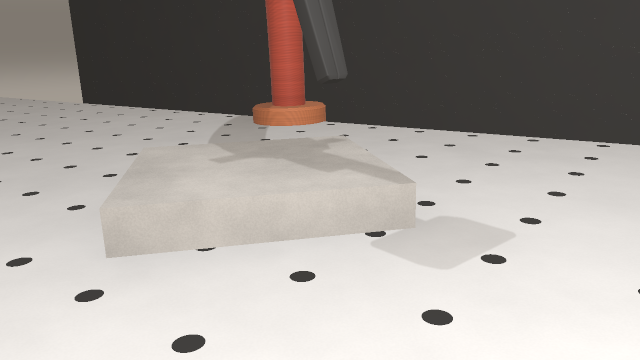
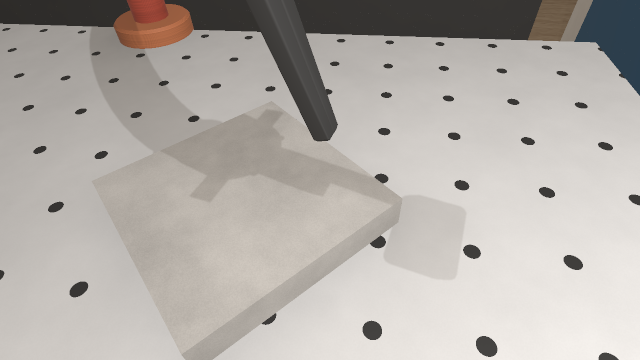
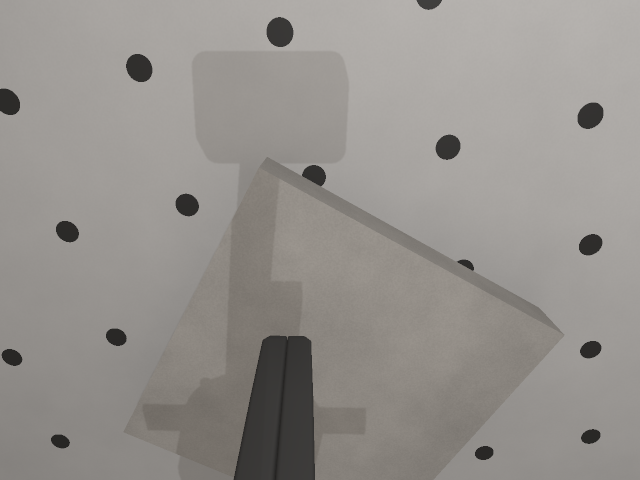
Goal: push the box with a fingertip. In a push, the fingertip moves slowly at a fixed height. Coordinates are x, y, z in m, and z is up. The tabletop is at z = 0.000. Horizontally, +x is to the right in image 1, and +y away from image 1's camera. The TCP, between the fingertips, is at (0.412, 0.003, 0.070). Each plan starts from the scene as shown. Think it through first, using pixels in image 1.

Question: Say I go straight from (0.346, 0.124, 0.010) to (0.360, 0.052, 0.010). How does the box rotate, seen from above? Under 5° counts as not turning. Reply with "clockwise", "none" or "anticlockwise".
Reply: Center of mass: (255, 180)
Path: (243, 153) to (250, 176)
Looking along the push, its line passes 0.002 m right of the center of mass.
That leaves almost no lever to turn it.
Answer: none

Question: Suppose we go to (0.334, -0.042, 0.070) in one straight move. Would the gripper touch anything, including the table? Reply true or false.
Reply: Path of the gripper's tip: (333, 81) to (147, 93)
Height above the table: 0.070 m to 0.070 m
Nothing is in the way.
Answer: false

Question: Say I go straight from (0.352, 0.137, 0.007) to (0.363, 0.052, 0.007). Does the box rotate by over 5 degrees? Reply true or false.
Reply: Center of mass: (255, 180)
Path: (254, 153) to (255, 180)
The line of the push goes through the center of mass.
That leaves almost no lever to turn it.
Answer: false

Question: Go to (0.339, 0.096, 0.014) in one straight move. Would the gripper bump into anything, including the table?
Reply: Path of the gripper's tip: (333, 81) to (228, 156)
Height above the table: 0.070 m to 0.014 m
After 0.108 m, a finger hits the box at (233, 148).
Answer: Yes

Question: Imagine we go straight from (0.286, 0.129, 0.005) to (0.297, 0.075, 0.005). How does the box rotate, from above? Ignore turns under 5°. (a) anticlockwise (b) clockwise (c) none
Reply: Center of mass: (255, 180)
Path: (168, 160) to (160, 177)
Looking along the push, its line passes 0.060 m right of the center of mass.
Pushing on the right turns it counterclockwise.
Answer: a

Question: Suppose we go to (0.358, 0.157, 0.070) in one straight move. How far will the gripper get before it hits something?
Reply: Path of the gripper's tip: (333, 81) to (260, 70)
Height above the table: 0.070 m to 0.070 m
Nothing is in the way.
Answer: All the way

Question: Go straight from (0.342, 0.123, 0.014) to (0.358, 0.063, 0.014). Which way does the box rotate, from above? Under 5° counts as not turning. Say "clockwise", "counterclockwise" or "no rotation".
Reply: Center of mass: (255, 180)
Path: (239, 148) to (248, 166)
Looking along the push, its line passes 0.001 m right of the center of mass.
That leaves almost no lever to turn it.
Answer: no rotation

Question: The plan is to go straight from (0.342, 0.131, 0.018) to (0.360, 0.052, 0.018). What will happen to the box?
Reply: Center of mass: (255, 180)
Path: (239, 142) to (249, 164)
Looking along the push, its line passes 0.002 m right of the center of mass.
That leaves almost no lever to turn it.
Answer: It slides along with almost no turn.
